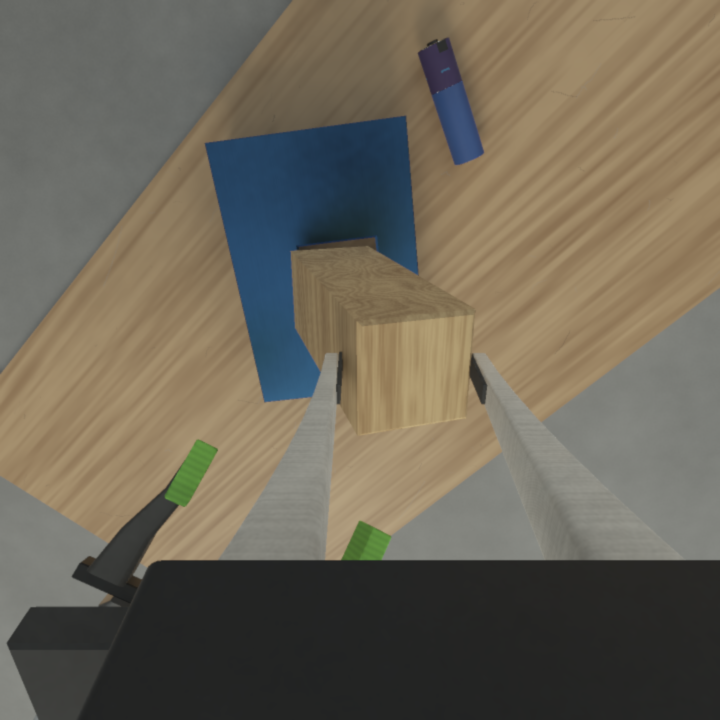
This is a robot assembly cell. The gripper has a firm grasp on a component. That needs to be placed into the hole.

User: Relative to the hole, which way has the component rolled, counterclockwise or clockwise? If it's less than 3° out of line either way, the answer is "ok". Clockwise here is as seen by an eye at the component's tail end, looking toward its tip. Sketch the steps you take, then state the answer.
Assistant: Across its tip, its midline runs from (295, 289) to (364, 283)
Matched to the hole, that would run from (295, 293) to (364, 279)
So it's rolled about 7° clockwise
=> Clockwise
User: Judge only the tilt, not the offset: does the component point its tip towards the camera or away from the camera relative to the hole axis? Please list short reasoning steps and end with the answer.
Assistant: Tip at (330, 286)
50 mm back along its center line: (363, 320)
If it were straight, that would be at (323, 327)
The difference has a component of 10.8 px towards the camera
At about 2.58 px/mm, that's 10.8 / 2.58 = 4.2 mm
Its tail end leans asin(4.2 / 50) = 5° that way, so its tip points away from the camera
=> Away
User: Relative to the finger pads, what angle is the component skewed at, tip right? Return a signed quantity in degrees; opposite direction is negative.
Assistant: -17
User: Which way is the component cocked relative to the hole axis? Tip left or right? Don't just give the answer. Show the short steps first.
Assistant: Tip at (330, 286)
50 mm back along its center line: (363, 320)
If it were straight, that would be at (323, 327)
The difference has a component of 38.8 px right
At about 2.76 px/mm, that's 38.8 / 2.76 = 14.1 mm
Its tail end leans asin(14.1 / 50) = 16° that way, so its tip points left
=> Left
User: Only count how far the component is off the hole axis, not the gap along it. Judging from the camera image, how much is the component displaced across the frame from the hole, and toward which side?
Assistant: 4.8 mm toward the left
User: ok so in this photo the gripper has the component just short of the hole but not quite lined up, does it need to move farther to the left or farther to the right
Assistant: farther to the right
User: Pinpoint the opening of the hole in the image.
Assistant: (342, 279)
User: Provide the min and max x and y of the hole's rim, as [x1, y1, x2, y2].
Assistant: [298, 237, 383, 319]
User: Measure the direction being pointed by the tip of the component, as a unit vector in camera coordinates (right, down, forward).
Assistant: [-0.29, -0.37, 0.88]
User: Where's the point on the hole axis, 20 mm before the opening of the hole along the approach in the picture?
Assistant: (340, 292)
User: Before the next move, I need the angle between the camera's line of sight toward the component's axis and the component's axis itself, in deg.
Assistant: 20°
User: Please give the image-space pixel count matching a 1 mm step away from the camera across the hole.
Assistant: 2.1
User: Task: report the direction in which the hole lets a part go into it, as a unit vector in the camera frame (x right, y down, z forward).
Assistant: [0.00, -0.42, 0.91]
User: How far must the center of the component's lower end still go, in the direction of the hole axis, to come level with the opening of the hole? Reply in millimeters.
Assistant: 12.1 mm
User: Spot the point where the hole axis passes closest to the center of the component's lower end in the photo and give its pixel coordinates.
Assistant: (341, 287)
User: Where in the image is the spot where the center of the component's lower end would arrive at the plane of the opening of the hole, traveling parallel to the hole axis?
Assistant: (331, 278)
